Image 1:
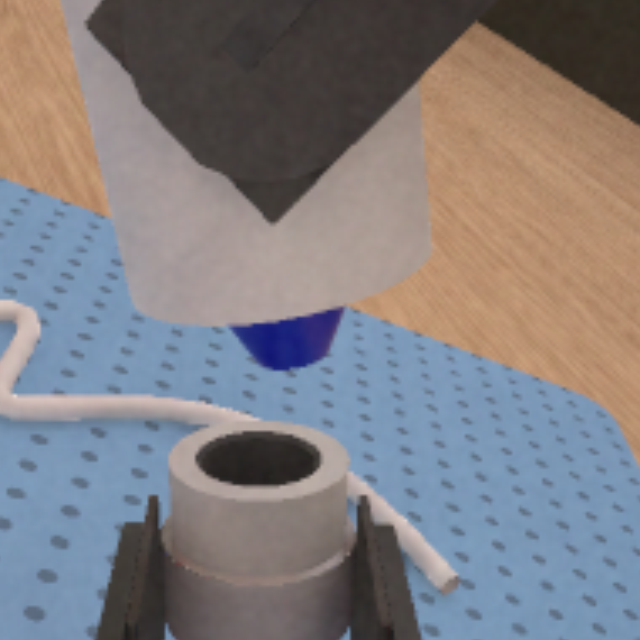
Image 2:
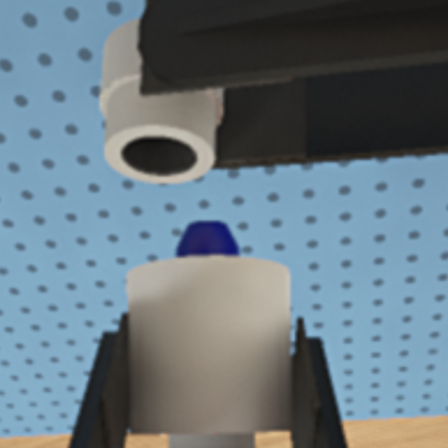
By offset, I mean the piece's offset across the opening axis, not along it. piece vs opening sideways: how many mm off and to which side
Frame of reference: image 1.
3.9 mm, right

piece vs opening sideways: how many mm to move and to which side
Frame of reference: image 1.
3.9 mm, left

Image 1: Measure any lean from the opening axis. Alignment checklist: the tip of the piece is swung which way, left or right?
right

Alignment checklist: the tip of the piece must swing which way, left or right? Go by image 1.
left

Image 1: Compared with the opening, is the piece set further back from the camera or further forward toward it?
Further forward

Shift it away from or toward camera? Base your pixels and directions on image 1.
Away
